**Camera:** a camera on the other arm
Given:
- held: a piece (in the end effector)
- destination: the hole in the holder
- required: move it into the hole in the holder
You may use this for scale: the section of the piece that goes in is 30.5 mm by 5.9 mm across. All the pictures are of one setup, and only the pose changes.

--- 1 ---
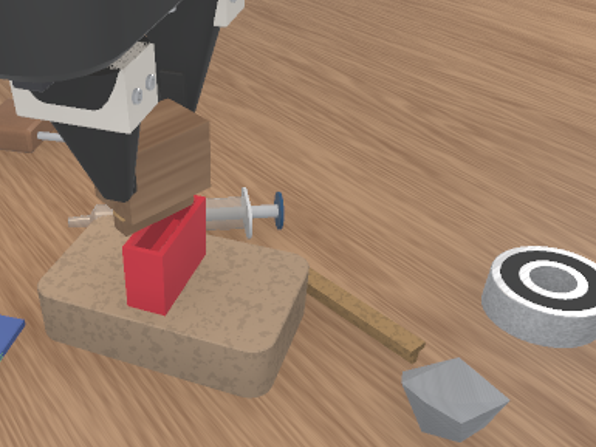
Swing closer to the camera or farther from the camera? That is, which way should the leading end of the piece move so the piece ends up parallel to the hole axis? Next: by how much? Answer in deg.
Closer, 2.3 degrees
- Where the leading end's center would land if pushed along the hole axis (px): (155, 221)

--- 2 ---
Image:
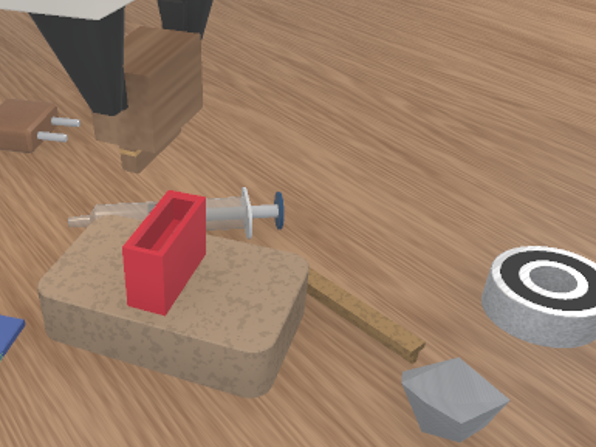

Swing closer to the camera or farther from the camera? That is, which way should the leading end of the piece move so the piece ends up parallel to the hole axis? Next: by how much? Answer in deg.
Closer, 1.4 degrees
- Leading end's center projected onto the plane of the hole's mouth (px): (156, 211)

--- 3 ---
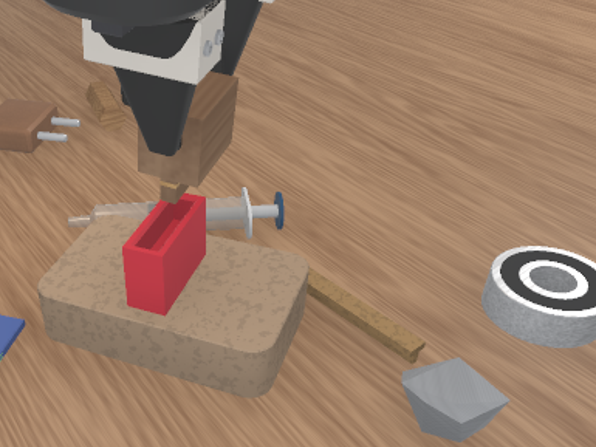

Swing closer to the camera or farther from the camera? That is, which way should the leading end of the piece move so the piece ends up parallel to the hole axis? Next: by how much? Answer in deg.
Closer, 3.0 degrees
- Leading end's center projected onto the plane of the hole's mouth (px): (184, 198)

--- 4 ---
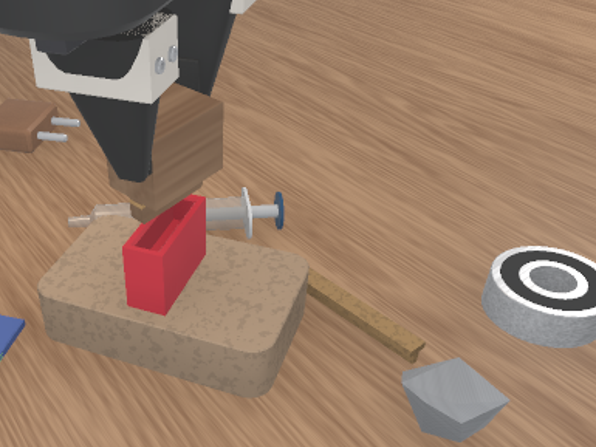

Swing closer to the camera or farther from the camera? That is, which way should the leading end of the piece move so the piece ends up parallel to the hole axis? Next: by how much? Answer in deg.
Closer, 3.3 degrees
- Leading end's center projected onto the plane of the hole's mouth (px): (168, 215)

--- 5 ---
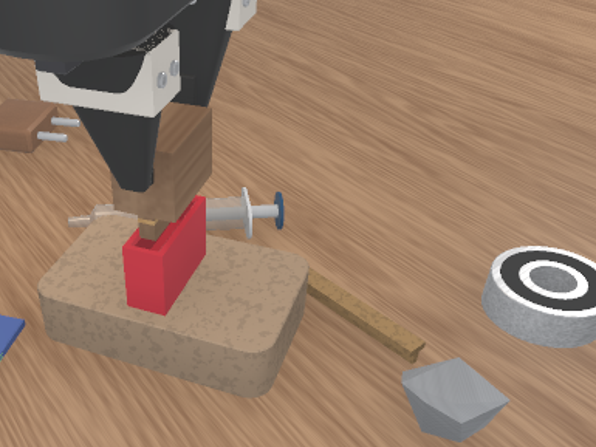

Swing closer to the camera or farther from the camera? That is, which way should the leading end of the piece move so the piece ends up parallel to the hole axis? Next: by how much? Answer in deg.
0.0 degrees
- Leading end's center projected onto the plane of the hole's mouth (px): (165, 221)

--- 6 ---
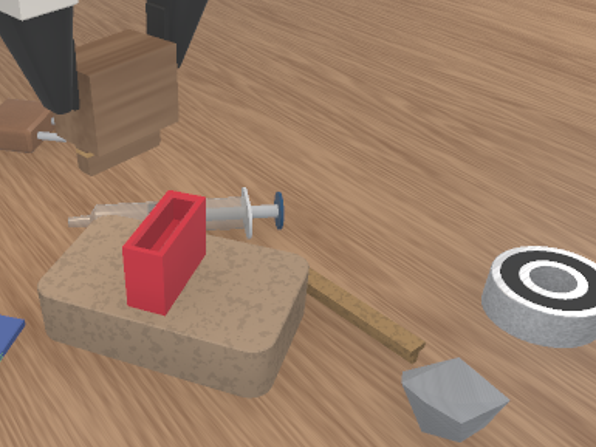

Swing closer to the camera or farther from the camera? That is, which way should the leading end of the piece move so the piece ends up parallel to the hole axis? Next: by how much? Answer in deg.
Farther, 1.4 degrees
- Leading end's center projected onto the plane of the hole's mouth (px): (126, 224)

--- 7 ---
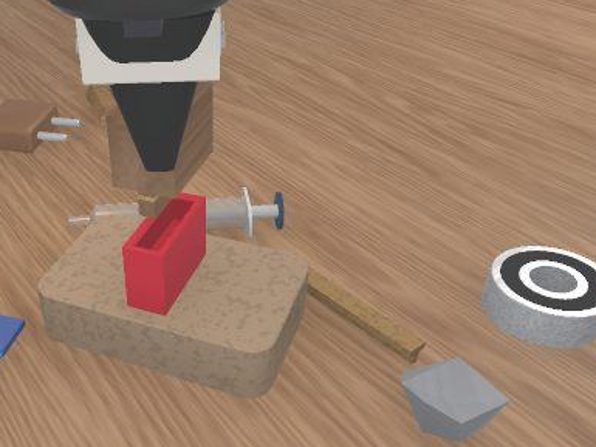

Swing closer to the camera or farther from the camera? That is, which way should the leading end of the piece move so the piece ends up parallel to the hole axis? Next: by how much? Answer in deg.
Farther, 0.2 degrees
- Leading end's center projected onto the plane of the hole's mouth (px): (166, 220)

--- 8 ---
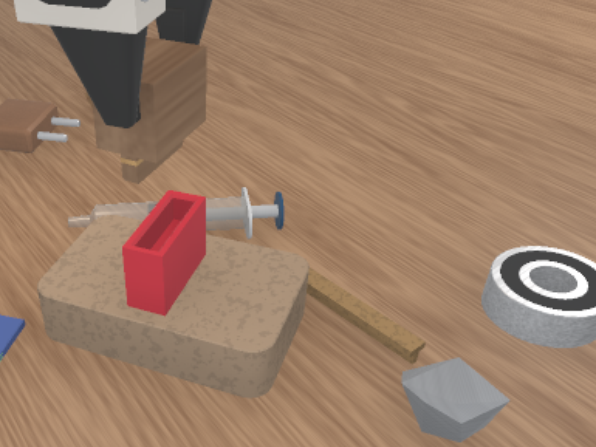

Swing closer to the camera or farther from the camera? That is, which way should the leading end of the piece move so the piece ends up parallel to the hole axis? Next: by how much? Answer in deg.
Farther, 0.6 degrees
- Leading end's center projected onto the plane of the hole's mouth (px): (157, 217)
